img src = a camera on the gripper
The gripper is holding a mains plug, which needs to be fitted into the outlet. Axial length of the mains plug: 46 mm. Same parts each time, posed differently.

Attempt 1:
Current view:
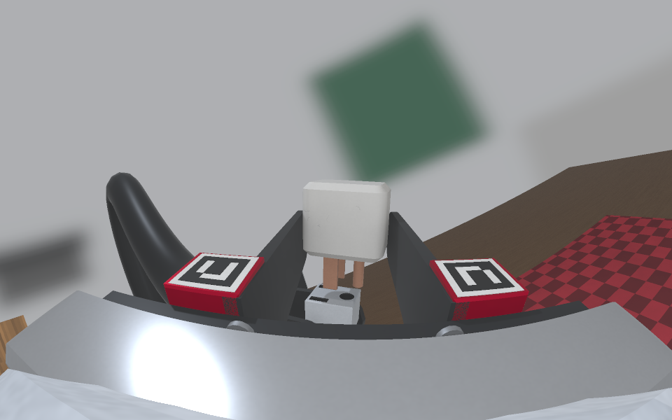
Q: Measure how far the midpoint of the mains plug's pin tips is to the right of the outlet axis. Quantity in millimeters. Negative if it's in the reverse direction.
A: 4.8

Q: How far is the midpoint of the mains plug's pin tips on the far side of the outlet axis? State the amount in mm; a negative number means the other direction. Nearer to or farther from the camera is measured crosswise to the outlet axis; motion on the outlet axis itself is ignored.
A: 3.0

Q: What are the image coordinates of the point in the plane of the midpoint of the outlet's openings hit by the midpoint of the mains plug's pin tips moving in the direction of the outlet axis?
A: (344, 291)

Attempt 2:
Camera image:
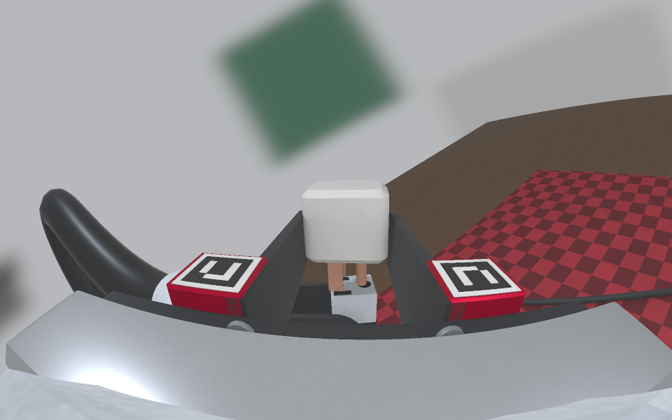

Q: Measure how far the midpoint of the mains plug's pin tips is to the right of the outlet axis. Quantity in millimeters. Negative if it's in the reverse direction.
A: -1.7

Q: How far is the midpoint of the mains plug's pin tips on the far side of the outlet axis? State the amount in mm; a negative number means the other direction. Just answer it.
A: -4.0

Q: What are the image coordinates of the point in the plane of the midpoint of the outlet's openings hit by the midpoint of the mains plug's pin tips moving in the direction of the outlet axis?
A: (348, 289)

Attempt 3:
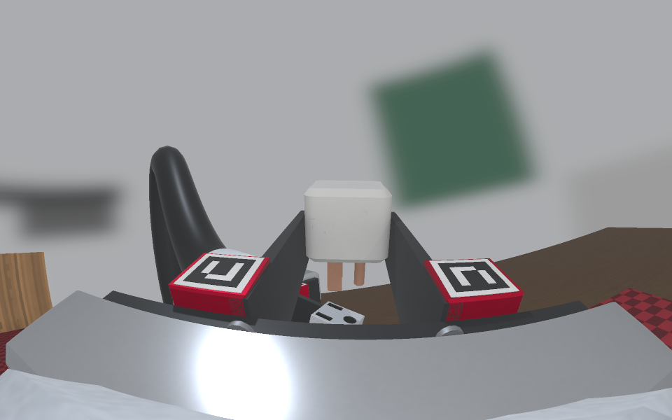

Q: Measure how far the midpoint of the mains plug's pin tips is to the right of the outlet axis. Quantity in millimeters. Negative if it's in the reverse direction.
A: -0.5

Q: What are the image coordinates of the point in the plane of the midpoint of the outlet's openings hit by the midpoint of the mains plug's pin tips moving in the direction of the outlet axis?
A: (338, 315)

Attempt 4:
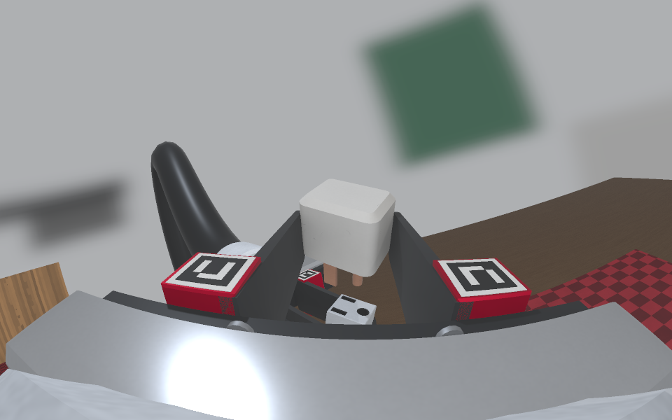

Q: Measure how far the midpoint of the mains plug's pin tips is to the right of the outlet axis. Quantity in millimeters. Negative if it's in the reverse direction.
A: -5.7

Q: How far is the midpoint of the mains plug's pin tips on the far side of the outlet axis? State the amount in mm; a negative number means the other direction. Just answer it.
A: -2.2

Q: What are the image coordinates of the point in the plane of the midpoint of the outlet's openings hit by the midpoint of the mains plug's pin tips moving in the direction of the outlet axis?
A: (341, 308)
